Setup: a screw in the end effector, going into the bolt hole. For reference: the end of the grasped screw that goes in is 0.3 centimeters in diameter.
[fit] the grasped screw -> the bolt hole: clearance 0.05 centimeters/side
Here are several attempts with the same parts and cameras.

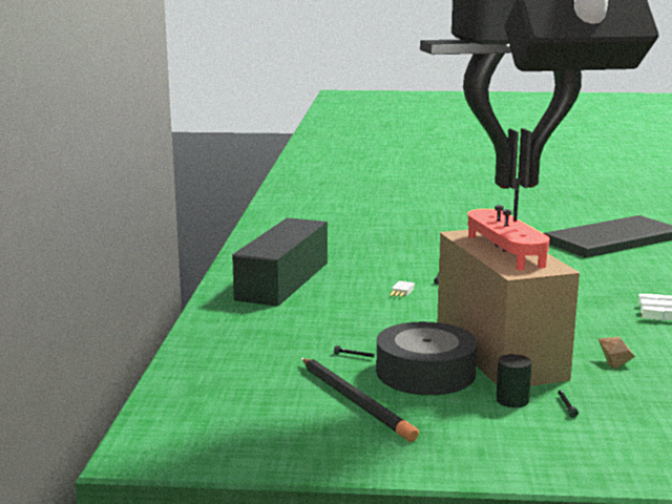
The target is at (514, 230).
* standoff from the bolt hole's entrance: 5.4 mm

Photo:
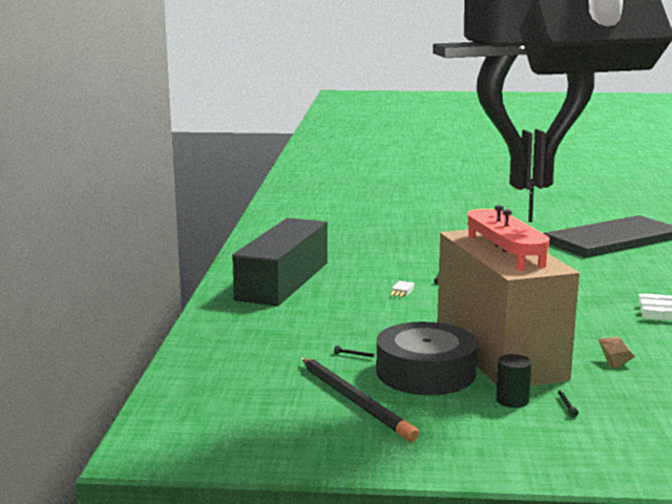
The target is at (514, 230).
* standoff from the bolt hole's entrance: 4.6 mm

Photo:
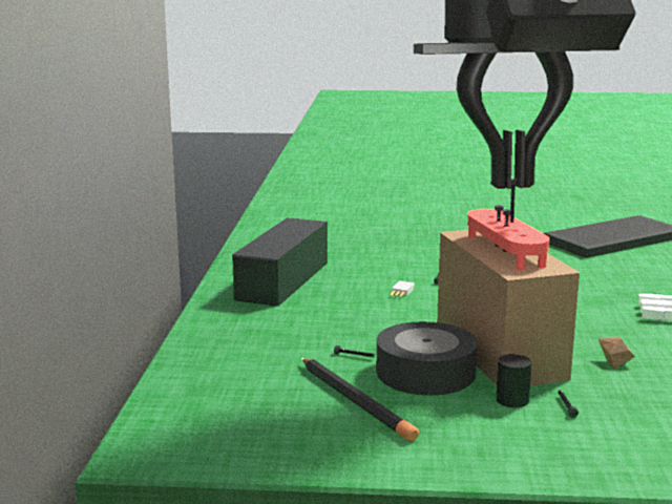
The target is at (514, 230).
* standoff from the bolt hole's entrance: 4.0 mm
